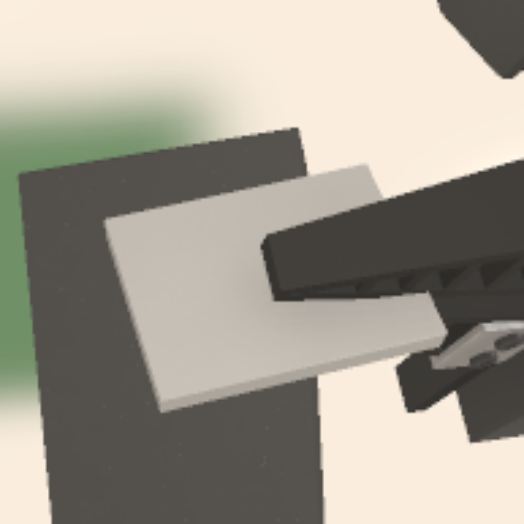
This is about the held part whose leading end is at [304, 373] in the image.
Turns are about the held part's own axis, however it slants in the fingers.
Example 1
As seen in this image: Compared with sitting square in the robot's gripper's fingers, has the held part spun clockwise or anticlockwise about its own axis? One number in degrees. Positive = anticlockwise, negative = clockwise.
+9.5
